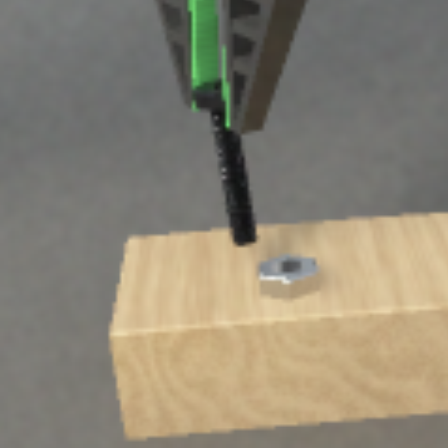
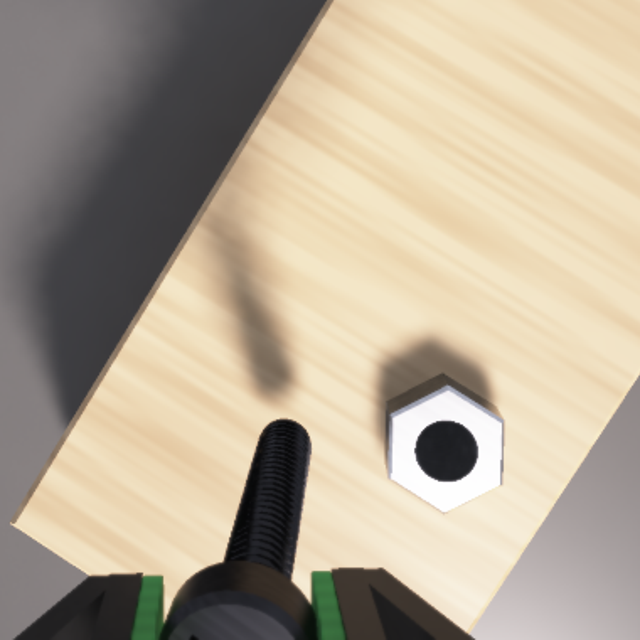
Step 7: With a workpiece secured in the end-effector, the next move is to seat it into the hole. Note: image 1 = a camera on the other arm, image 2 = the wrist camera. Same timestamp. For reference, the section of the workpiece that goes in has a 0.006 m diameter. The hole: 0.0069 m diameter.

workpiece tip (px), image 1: (245, 241)
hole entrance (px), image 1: (287, 266)
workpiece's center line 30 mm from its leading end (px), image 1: (223, 114)
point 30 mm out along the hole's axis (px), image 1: (277, 132)
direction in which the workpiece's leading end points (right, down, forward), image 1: [0.12, 0.84, 0.53]
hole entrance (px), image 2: (446, 451)
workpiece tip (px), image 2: (285, 443)
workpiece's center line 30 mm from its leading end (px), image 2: (247, 614)
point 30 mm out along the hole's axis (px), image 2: (504, 609)
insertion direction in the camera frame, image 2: [0.08, -0.02, 1.00]
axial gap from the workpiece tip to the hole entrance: 0 mm
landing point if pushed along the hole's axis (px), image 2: (285, 442)
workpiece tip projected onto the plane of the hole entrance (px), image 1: (245, 242)
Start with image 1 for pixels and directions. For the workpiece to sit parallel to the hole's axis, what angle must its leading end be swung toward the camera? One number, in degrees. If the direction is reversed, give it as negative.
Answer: -0.9
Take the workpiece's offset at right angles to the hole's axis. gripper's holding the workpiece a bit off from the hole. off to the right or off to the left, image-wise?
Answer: to the left
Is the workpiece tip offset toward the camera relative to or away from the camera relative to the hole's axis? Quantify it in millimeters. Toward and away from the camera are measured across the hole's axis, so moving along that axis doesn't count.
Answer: away, 15 mm
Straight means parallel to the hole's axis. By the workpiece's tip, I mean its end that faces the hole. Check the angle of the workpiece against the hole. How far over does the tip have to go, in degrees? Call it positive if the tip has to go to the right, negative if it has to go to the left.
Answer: -4.1°
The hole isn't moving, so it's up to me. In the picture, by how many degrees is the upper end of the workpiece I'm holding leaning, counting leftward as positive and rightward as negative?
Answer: 4.1°
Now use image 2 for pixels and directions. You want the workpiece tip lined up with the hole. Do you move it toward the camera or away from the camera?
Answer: away
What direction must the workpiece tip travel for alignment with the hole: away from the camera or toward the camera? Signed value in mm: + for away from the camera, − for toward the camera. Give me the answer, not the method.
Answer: 3
